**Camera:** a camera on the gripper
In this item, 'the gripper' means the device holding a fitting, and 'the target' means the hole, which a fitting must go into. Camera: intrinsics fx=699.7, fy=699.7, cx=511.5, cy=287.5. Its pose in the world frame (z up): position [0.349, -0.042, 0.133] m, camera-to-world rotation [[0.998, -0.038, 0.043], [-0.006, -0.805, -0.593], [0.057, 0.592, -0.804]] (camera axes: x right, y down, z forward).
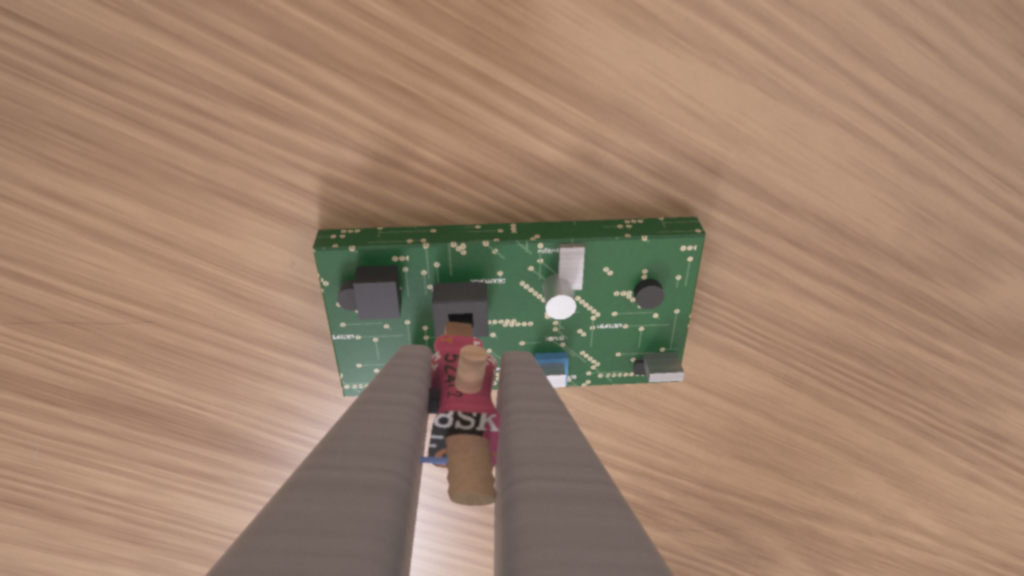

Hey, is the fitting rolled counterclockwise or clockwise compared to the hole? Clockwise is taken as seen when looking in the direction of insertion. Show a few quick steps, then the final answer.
Across its leading end, its midline runs from (444, 328) to (469, 331)
Matched to the hole, that would run from (444, 331) to (469, 329)
So it's rolled about 12° clockwise
So: clockwise
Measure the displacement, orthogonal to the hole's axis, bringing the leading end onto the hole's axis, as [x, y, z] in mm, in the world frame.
[0.3, -7.7, 0.0]
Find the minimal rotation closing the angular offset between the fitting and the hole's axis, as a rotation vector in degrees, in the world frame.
[8, -4, 0]
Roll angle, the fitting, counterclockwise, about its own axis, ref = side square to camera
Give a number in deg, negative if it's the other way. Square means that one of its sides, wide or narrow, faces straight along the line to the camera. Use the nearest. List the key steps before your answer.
Across its leading end, its midline runs from (444, 328) to (469, 331)
Square to the camera, that would run from (444, 331) to (469, 328)
So it's rolled about 13° clockwise
So: -13
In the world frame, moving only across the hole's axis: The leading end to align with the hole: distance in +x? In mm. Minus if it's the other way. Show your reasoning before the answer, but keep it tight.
Move right ≈ 0.7 mm, along [1.00, -0.05, 0.00]
Move away from the camera ≈ 7.7 mm, along [-0.05, -1.00, 0.00]
x: 0.7 × 1.0 + 7.7 × -0.05 = 0.3 mm
So: 0.3
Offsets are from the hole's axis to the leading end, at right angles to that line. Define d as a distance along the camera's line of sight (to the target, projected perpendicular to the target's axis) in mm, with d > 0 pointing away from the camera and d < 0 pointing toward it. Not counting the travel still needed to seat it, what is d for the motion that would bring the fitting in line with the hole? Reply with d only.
7.7
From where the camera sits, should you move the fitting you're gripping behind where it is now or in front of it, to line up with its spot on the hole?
Behind
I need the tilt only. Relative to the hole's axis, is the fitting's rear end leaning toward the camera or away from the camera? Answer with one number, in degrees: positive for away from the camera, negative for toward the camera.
-8
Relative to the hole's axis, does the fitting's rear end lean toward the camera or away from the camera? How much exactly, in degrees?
8° toward
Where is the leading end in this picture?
(457, 330)
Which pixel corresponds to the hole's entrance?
(460, 320)
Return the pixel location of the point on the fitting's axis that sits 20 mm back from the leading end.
(463, 392)
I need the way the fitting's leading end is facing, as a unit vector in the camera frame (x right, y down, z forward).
[-0.12, -0.47, 0.87]
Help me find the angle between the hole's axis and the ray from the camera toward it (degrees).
39
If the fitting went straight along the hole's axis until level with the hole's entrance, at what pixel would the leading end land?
(457, 291)
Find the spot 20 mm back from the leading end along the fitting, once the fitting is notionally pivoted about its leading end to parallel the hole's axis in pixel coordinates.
(456, 404)
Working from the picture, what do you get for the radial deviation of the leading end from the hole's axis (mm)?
7.7
